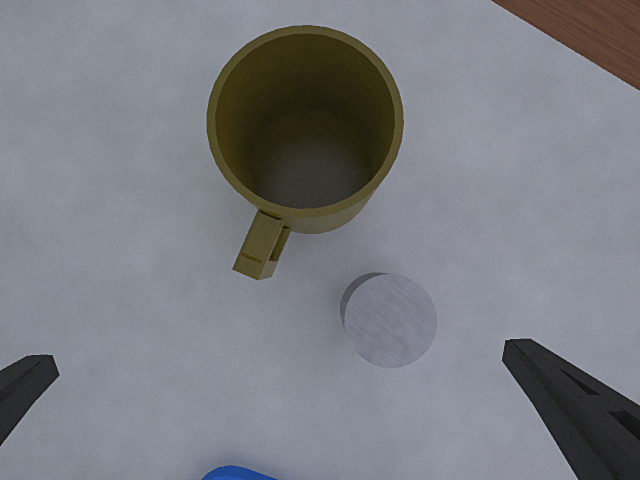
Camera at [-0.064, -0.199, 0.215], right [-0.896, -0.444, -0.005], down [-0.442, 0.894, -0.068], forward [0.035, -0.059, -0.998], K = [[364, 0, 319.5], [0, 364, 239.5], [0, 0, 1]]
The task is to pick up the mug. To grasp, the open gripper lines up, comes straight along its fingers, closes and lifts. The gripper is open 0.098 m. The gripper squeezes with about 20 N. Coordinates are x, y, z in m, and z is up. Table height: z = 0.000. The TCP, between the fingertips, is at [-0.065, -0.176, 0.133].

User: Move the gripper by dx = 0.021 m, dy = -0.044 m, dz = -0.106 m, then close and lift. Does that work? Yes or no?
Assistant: Yes

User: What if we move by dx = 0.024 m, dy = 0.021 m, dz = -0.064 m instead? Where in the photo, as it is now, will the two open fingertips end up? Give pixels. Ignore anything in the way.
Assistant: [96, 340] and [343, 331]
